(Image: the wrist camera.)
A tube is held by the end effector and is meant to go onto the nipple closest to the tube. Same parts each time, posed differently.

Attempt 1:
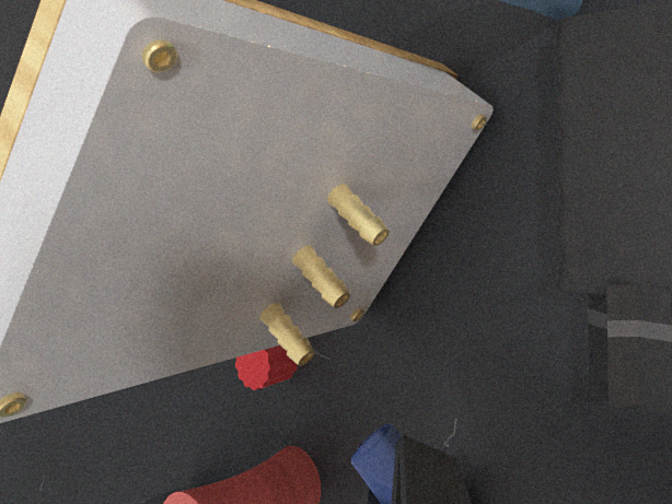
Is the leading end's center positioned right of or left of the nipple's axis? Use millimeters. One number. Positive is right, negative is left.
0
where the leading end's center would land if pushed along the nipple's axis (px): (306, 358)
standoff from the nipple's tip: 25 mm

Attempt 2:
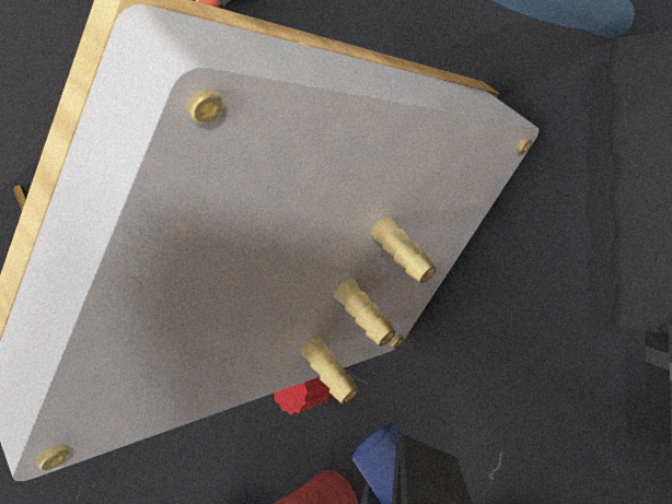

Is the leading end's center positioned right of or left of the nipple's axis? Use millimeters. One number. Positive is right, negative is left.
-2
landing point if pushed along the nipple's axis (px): (342, 400)
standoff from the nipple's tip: 11 mm

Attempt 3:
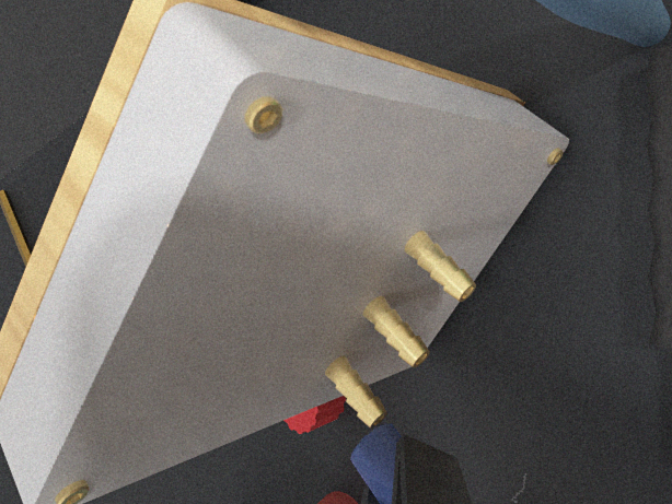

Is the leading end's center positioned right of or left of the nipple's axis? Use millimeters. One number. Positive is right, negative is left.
-4
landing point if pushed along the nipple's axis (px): (367, 436)
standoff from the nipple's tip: 2 mm
